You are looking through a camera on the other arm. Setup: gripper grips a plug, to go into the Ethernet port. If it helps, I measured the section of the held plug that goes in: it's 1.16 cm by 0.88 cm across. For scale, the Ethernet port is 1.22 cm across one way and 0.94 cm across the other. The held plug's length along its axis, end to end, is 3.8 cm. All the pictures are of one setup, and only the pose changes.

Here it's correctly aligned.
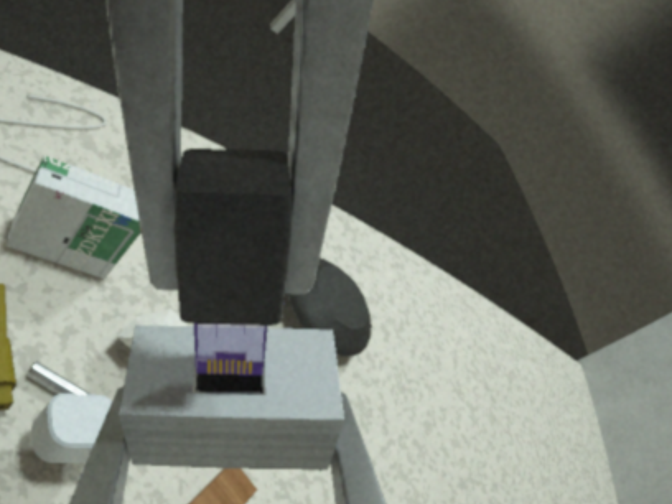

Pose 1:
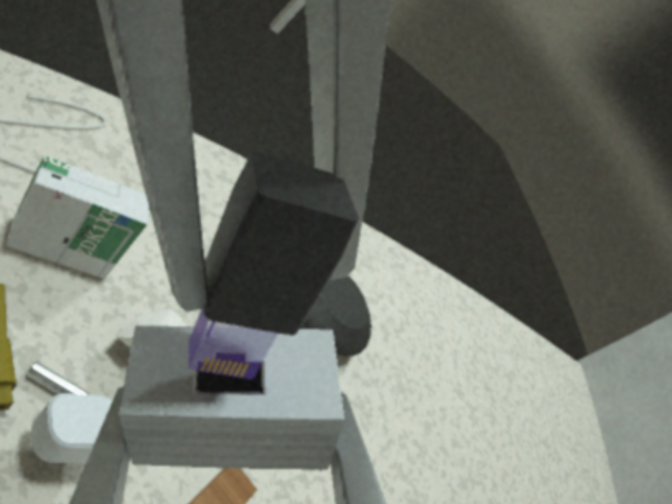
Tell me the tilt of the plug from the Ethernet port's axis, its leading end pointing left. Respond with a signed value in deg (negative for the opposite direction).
17

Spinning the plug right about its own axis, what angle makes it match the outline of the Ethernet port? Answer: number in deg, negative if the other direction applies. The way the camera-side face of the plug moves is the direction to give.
-4

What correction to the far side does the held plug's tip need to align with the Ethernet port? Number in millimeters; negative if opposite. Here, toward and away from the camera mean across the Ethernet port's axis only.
-0.5

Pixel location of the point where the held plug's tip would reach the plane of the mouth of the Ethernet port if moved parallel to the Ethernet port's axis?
[220, 374]
